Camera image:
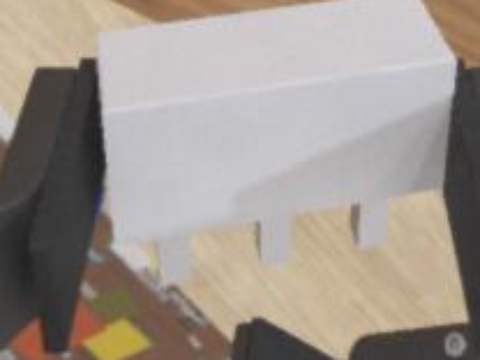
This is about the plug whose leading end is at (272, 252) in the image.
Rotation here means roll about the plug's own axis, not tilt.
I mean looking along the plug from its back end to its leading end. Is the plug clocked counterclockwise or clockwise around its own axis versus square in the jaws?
Counterclockwise
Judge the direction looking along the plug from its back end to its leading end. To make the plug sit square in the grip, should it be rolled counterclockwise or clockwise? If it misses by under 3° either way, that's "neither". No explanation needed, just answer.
Clockwise
